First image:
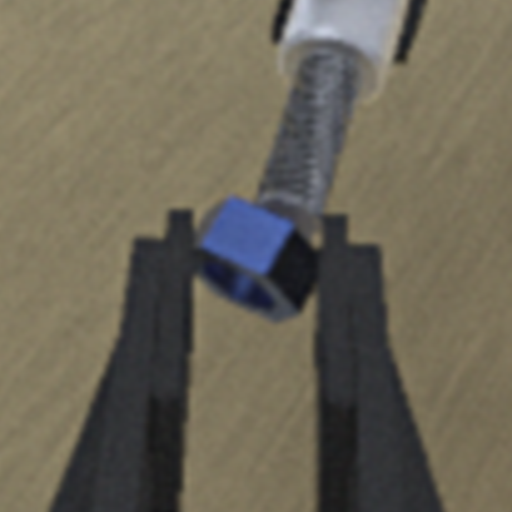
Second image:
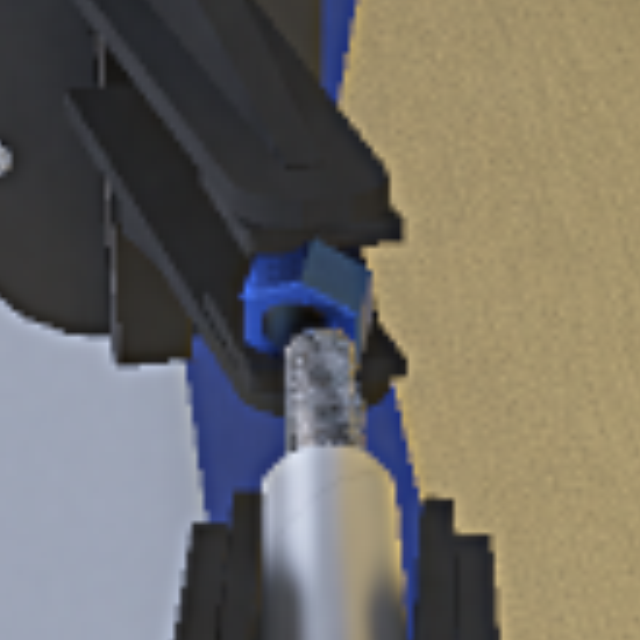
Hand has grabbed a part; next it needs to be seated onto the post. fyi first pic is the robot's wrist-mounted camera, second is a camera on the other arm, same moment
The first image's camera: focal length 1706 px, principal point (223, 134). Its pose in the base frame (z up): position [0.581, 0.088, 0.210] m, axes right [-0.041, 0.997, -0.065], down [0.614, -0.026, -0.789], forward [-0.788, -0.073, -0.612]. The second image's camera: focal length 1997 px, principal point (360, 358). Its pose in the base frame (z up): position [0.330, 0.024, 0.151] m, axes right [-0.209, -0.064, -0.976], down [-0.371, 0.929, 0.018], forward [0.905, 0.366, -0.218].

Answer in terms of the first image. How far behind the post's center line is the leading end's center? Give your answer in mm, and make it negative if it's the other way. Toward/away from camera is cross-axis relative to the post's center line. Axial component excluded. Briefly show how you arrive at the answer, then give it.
The first image: leading end at (269, 233), post at (285, 221)
The second image: leading end at (300, 331), post at (321, 357)
Let g be the gap along the axis, d the offset away from the first image's camera, and s the offset to the right in the first image
s ≈ -1.0 mm
In the first image it looks 1.2 mm out along the axis: 0.78 g + 0.62 d = 1.2
In the second image it looks -1.6 mm across the axis (right is positive): 0.99 d + 0.14 s = -1.6
Solving: g = 2.7 mm, d = -1.5 mm
Answer: -1.5
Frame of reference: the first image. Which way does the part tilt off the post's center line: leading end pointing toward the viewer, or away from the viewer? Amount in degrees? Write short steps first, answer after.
If it were straight, the part would be seen about 52° from end-on
It's seen about 70° from end-on
Its back end leans 70 - 52 = 18° away from the viewer, so its leading end points toward the viewer
Answer: 18° toward
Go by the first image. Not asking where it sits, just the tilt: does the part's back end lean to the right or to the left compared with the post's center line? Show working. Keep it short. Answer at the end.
Leading end at (269, 233)
10 mm back along its center line: (208, 337)
If it were straight, that would be at (238, 332)
The difference has a component of 27.3 px to the left
At about 12.99 px/mm, that's 27.3 / 12.99 = 2.1 mm
Its back end leans asin(2.1 / 10) = 12° that way, so its leading end points to the right
Answer: Left
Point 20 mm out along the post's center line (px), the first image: (223, 424)
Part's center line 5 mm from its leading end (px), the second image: (315, 286)
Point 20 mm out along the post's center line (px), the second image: (316, 228)
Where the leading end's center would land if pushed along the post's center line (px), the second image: (301, 350)
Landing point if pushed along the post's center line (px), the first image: (277, 207)
